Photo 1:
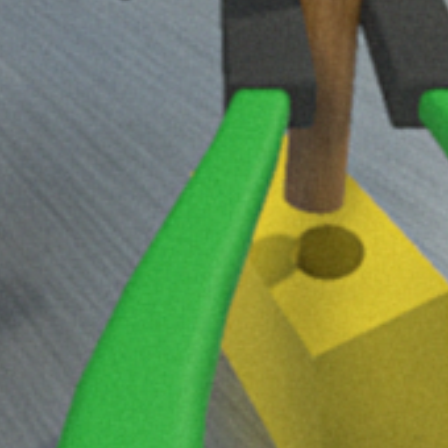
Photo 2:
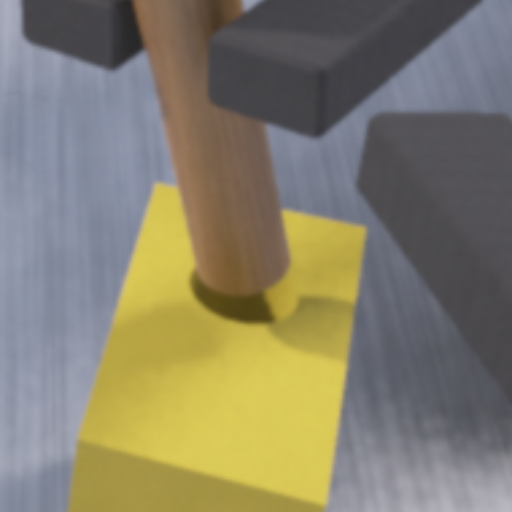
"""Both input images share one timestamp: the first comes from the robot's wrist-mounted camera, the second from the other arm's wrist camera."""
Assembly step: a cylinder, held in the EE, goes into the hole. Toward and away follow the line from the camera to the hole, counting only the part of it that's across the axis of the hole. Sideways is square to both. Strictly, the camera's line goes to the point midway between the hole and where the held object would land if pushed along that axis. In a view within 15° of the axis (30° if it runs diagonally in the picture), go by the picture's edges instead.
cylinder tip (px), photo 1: [313, 198]
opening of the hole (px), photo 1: [327, 251]
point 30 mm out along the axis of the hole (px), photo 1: [313, 85]
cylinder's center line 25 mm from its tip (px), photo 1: [326, 38]
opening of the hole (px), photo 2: [243, 288]
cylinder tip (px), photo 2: [242, 261]
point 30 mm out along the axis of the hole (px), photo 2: [288, 47]
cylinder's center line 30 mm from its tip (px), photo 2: [194, 30]
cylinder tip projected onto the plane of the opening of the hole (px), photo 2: [233, 312]
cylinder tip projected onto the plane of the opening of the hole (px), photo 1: [316, 232]
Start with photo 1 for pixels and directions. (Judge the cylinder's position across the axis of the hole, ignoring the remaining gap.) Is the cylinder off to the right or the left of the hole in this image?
The left
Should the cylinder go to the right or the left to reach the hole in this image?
The right
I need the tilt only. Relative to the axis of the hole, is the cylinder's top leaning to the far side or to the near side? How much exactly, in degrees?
far side, 14.6°
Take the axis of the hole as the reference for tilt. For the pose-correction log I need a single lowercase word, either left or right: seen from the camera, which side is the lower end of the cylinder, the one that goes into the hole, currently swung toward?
left
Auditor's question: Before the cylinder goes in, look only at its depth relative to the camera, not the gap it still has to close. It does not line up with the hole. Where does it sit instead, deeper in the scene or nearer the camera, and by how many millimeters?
Deeper in the scene, 3.8 mm
